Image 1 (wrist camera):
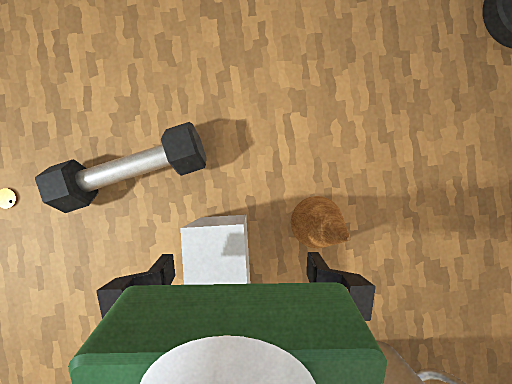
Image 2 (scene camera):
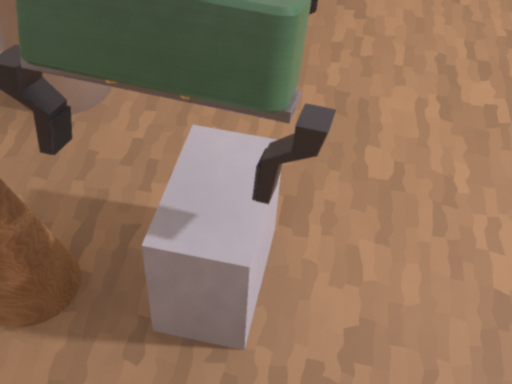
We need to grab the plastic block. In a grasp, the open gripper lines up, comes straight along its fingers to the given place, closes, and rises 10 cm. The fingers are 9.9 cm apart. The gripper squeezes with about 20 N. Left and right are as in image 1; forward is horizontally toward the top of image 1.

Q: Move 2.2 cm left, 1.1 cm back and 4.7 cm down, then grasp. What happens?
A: It's held firmly, and lifts cleanly.

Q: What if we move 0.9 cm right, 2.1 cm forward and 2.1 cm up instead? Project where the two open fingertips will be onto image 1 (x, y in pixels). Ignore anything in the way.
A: (178, 243) and (328, 241)

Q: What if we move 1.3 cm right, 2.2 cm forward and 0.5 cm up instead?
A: (189, 236) and (325, 235)

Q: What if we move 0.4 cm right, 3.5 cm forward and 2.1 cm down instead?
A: (187, 214) and (306, 213)

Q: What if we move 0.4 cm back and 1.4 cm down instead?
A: (180, 264) and (302, 262)
